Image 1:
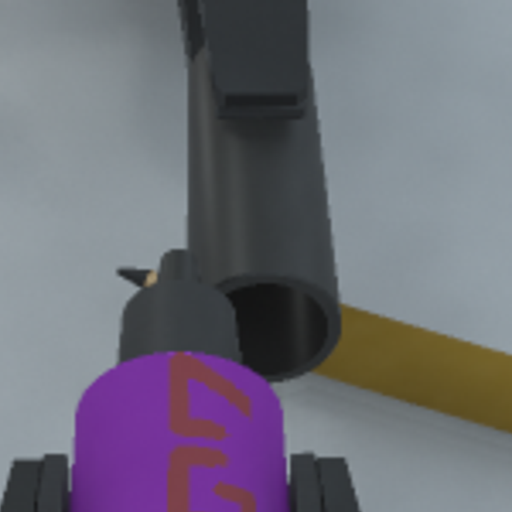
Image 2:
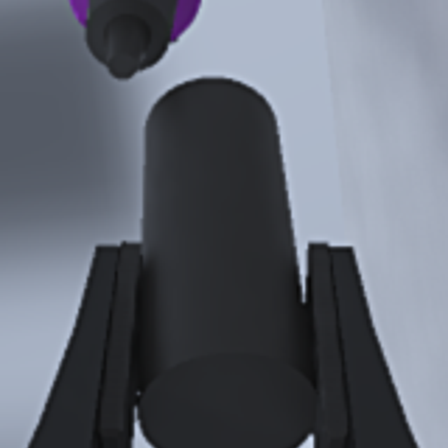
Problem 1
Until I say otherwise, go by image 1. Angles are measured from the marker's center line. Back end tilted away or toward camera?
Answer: away

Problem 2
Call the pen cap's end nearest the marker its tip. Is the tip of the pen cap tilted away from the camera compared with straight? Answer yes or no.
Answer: no

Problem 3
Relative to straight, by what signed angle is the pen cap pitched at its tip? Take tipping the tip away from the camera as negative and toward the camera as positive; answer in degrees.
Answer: +2.6°

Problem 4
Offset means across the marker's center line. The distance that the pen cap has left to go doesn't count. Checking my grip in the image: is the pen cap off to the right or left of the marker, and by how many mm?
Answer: Right, 9 mm

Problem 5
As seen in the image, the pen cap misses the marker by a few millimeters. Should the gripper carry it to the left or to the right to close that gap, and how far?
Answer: To the left, 9 mm

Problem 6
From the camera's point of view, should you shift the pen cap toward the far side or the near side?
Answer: The near side

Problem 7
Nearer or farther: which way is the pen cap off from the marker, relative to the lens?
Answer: Farther
